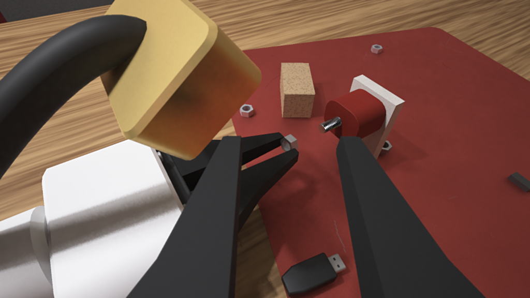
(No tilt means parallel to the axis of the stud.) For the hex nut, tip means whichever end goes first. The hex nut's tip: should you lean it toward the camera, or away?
toward
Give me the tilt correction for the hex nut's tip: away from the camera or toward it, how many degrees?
Toward the camera, 7°
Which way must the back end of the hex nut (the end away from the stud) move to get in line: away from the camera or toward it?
Away from the camera
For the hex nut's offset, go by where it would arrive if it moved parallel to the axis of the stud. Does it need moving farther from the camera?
No.
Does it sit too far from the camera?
Yes.
